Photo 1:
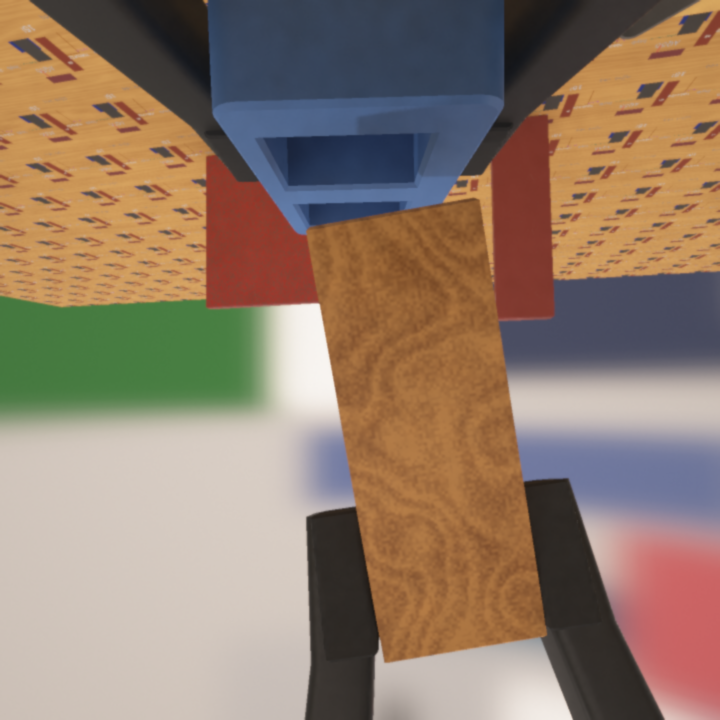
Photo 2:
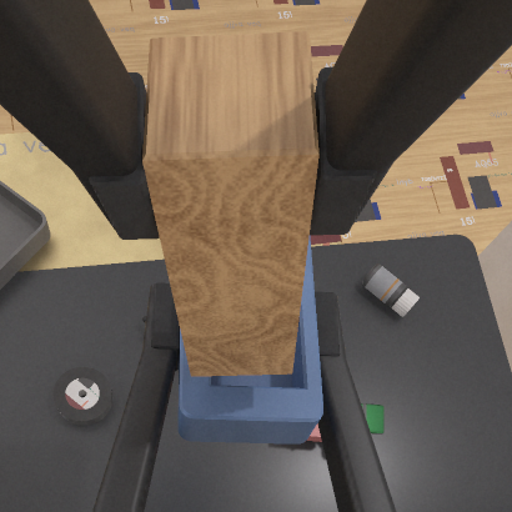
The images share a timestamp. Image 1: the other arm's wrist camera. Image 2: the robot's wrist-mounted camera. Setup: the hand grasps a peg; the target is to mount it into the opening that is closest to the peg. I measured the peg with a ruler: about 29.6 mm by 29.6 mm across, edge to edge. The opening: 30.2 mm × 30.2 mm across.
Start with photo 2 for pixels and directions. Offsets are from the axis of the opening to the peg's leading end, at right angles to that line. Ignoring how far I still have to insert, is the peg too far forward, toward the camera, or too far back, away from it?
It's too far forward.
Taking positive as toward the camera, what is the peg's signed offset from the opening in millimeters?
+6.5 mm
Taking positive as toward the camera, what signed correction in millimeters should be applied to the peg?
-6.5 mm
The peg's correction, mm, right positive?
5.8 mm
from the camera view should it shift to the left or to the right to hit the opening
to the right
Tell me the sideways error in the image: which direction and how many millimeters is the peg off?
Left, 5.8 mm
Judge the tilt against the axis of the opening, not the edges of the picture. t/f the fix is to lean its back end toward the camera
false
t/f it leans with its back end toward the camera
true
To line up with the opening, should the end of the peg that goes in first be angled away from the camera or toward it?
toward
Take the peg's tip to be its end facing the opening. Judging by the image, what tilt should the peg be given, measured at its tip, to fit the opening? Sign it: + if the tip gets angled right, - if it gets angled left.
-8.3°
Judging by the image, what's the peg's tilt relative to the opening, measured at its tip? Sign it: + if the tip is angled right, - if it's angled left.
8.3°
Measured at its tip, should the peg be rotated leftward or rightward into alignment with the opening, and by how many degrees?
Leftward, 8.3°
